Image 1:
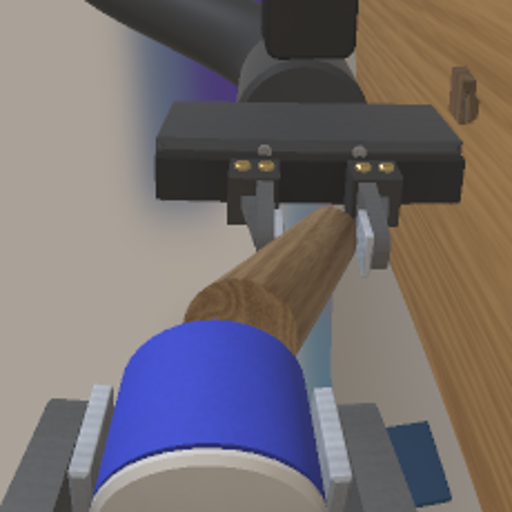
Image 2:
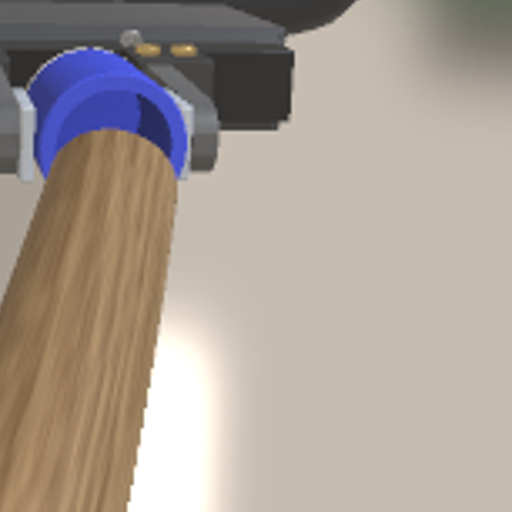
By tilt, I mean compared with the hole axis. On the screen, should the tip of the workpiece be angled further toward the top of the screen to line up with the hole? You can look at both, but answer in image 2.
No
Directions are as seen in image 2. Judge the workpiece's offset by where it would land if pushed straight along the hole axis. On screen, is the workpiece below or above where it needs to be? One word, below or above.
below
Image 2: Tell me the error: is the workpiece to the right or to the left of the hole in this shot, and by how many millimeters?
To the left, 3.9 millimeters
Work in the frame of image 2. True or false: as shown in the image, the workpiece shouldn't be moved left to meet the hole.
True
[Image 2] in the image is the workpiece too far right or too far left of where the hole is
too far left
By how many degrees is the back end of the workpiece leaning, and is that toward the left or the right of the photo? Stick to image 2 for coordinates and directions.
17°, toward the left.
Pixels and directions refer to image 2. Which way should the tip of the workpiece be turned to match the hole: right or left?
Left
